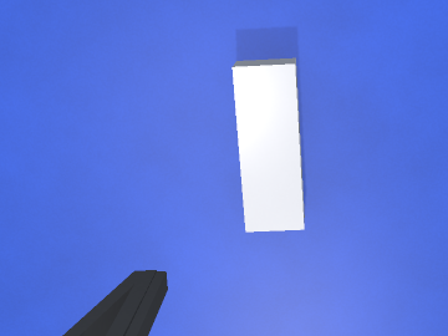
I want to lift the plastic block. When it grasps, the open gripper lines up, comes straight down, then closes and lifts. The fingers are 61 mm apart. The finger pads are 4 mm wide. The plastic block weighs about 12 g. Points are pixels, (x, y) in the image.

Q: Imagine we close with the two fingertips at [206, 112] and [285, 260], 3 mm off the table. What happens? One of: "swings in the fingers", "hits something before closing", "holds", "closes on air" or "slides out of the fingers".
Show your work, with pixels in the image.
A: Way in: clear.
The fingers overlap it by 9 mm from their tips.
They meet a corner or a slope.
That's too steep for friction to hold.
Answer: slides out of the fingers
